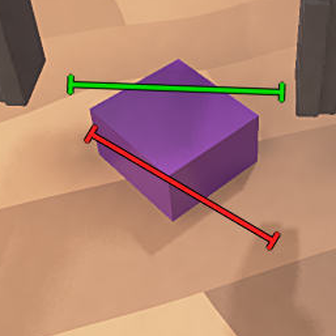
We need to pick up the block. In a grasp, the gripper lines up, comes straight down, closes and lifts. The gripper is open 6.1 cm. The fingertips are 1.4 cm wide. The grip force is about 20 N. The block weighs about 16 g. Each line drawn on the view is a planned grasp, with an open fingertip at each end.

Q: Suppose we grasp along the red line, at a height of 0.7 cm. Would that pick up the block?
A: Yes.
